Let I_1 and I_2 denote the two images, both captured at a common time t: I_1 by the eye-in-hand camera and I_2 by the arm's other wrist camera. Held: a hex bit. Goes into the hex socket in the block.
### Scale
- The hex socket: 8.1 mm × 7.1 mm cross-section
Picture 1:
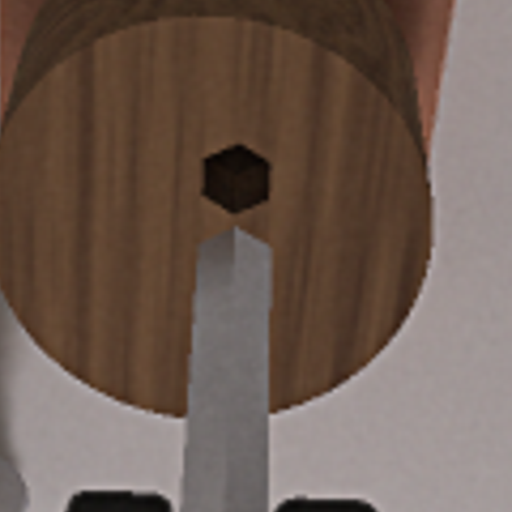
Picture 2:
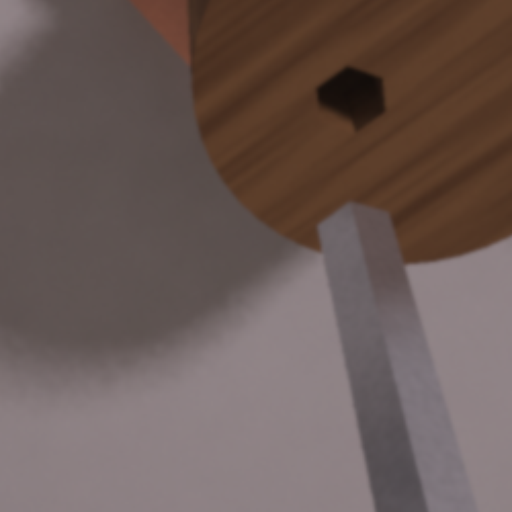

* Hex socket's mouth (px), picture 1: (236, 179)
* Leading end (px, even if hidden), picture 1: (233, 261)
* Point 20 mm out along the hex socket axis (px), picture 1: (232, 281)
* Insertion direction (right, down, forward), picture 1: [0.01, -0.68, 0.74]
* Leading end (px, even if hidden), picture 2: (355, 233)
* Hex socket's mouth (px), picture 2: (351, 99)
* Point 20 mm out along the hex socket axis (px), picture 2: (380, 200)
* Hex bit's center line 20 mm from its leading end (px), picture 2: (391, 377)
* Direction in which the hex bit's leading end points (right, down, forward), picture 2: [-0.09, -0.45, 0.89]
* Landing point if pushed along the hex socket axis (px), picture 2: (326, 118)
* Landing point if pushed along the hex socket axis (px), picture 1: (238, 149)

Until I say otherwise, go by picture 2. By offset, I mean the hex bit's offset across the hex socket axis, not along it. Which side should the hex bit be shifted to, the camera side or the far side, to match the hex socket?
The camera side, 1.4 mm.

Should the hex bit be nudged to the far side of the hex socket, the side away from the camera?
No

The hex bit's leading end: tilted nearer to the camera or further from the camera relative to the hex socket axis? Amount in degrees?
0 degrees

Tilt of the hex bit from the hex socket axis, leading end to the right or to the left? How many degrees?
0 degrees

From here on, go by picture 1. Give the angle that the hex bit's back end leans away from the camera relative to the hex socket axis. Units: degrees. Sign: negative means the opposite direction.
0

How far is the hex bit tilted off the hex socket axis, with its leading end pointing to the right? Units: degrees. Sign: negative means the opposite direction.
0
